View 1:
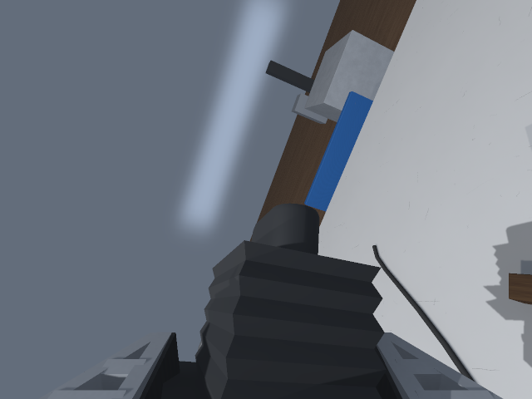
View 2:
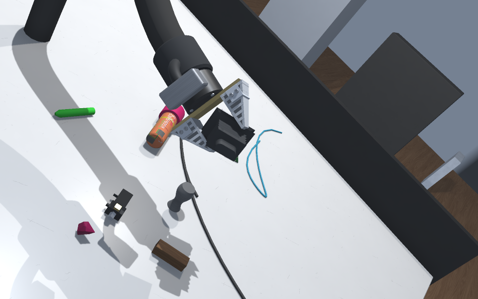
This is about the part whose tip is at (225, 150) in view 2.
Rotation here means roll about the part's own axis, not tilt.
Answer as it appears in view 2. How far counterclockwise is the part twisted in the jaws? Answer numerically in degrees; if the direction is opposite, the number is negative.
+19
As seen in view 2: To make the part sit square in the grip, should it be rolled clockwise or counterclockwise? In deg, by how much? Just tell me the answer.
19 degrees clockwise
